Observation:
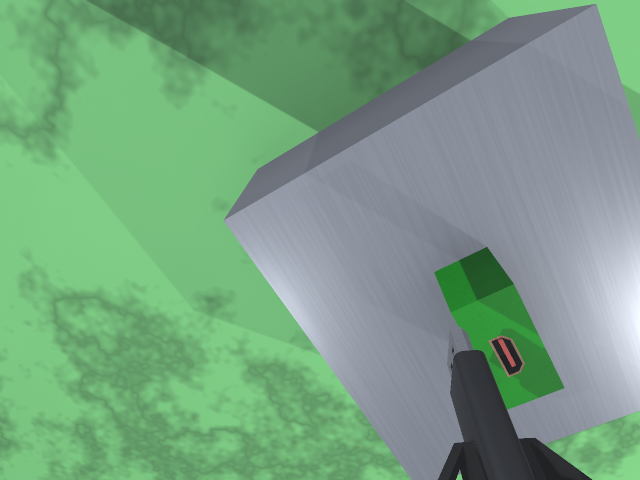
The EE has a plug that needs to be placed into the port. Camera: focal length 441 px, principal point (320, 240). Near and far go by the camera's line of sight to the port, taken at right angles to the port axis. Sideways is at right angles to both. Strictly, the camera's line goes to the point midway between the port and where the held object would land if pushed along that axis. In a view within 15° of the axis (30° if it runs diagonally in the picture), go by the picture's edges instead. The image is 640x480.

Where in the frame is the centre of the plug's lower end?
(456, 345)

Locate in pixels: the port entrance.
(508, 355)

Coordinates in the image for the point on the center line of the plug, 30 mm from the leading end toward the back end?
(494, 455)

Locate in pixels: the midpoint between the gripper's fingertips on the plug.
(491, 452)

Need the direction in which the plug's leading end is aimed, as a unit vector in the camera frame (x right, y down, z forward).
[0.00, -0.57, 0.82]

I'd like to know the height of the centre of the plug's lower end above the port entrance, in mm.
14.3 mm

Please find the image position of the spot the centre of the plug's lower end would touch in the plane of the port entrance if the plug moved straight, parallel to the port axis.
(445, 315)

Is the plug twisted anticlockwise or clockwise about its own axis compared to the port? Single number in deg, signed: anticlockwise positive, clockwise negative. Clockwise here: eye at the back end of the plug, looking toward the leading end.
-25

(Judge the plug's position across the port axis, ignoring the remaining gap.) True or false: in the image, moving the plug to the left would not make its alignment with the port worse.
False

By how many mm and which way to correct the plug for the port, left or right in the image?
11.7 mm right

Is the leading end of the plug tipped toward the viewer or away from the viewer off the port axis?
Toward

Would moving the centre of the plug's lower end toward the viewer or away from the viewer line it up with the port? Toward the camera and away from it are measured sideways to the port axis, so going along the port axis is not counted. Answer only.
Away

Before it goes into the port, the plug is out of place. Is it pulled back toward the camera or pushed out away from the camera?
Pulled back
